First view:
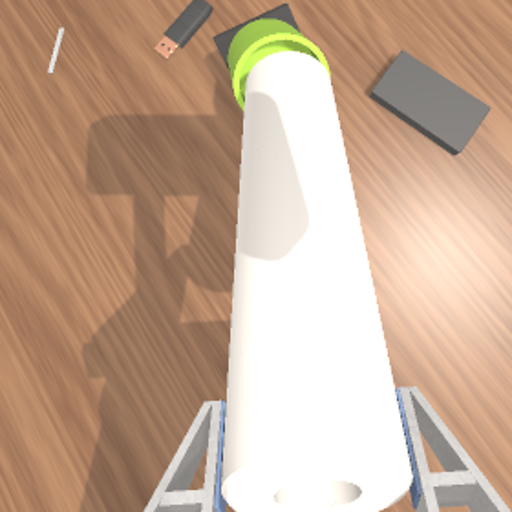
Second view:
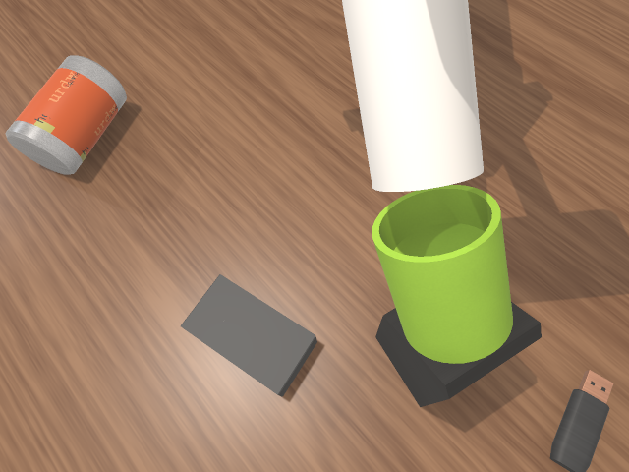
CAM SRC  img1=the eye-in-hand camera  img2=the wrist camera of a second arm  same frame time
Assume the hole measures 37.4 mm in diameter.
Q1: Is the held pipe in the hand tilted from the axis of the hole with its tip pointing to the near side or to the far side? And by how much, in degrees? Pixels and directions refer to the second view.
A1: 20 degrees to the near side
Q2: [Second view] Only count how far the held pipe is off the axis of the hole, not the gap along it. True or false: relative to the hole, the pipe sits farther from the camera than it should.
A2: False
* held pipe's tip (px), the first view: (288, 87)
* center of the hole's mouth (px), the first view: (282, 82)
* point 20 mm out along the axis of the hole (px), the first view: (290, 95)
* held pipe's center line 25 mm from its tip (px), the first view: (291, 128)
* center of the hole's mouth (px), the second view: (433, 219)
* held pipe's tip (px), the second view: (426, 178)
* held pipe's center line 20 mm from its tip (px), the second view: (417, 112)
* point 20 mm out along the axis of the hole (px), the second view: (421, 168)
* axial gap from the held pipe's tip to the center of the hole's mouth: 18 mm
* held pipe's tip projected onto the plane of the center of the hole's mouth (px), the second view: (436, 223)
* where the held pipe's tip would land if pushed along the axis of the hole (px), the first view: (281, 76)
